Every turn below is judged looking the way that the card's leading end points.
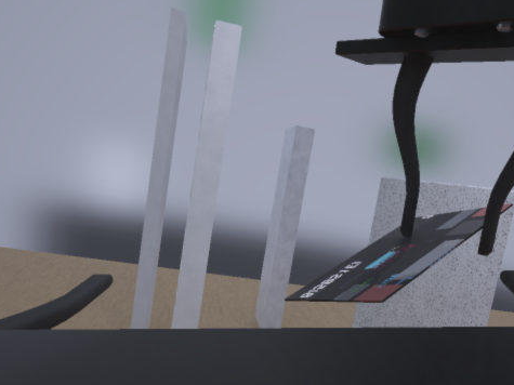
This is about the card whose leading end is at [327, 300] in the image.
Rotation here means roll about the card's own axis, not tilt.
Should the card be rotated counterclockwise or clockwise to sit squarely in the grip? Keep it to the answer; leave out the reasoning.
Counterclockwise

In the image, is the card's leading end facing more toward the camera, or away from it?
Toward

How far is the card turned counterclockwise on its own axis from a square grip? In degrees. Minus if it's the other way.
-17.7
